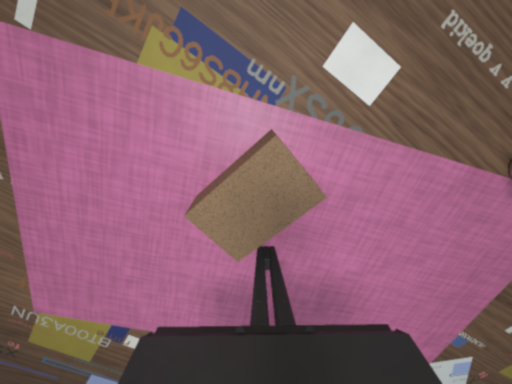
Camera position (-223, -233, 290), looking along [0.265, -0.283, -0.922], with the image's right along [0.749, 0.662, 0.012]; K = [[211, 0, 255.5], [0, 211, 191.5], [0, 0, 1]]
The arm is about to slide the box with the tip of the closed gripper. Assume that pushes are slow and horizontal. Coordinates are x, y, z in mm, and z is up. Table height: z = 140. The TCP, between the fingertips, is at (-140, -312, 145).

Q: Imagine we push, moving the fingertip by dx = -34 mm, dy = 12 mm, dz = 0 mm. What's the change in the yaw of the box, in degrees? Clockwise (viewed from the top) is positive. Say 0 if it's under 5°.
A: 21

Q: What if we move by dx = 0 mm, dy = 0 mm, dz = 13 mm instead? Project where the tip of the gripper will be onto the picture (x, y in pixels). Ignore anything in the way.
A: (266, 261)

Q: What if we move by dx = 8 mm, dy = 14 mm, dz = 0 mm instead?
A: (284, 245)
